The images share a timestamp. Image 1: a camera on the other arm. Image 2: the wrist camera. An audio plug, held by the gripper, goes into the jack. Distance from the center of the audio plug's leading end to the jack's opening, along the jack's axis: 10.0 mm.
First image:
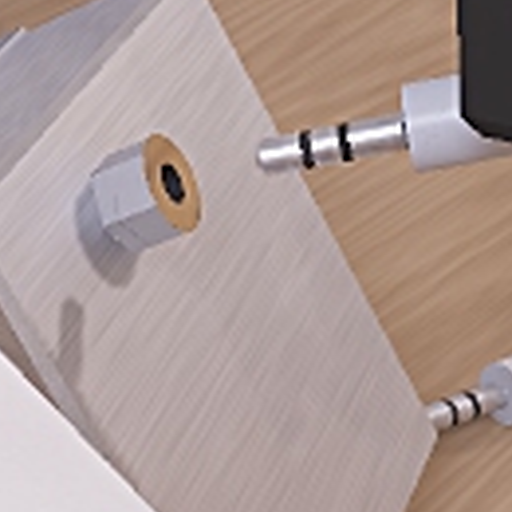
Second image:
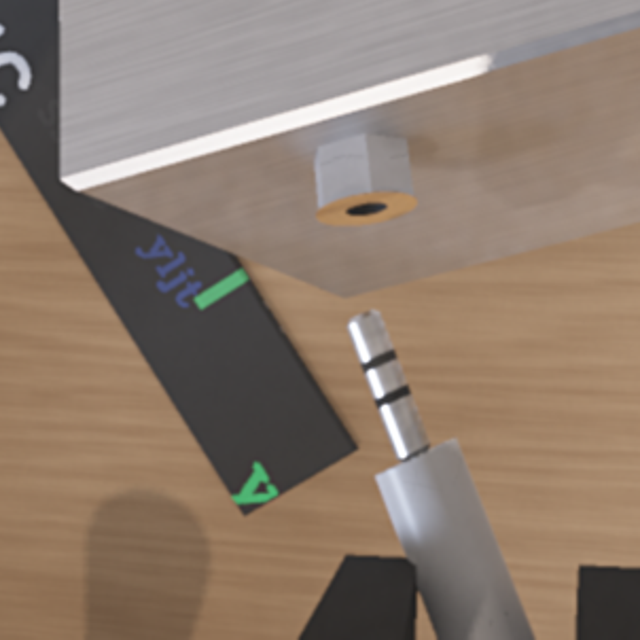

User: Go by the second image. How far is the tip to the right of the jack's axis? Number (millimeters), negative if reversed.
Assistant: -1.7
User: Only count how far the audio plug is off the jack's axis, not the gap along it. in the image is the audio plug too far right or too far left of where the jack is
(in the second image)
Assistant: too far left
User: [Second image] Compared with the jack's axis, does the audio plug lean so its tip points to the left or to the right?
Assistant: Left
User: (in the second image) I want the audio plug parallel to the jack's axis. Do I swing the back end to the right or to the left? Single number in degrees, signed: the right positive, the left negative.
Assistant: -15
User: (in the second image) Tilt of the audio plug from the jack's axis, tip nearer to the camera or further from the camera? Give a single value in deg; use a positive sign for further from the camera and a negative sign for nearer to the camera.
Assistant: -10
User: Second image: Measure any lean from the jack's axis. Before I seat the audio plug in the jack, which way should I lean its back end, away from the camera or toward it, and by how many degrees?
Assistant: Toward the camera, by 10 degrees.
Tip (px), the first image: (258, 159)
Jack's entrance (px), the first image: (172, 183)
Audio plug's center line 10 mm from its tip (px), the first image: (366, 138)
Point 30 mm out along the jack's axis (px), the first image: (458, 66)
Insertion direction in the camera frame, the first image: [-0.73, 0.28, 0.62]
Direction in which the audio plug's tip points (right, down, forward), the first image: [-0.91, 0.15, 0.39]
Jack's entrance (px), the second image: (366, 209)
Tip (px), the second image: (361, 314)
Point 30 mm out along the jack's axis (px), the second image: (402, 533)
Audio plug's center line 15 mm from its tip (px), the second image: (420, 467)
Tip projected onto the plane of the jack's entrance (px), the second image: (350, 214)
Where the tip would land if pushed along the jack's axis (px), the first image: (168, 195)
